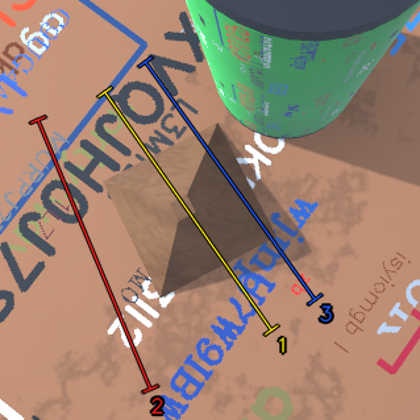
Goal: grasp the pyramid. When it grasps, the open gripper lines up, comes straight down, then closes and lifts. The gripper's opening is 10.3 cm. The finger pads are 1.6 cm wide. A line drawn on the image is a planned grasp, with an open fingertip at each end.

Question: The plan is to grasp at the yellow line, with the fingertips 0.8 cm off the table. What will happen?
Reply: It slips out of the fingers as they lift.
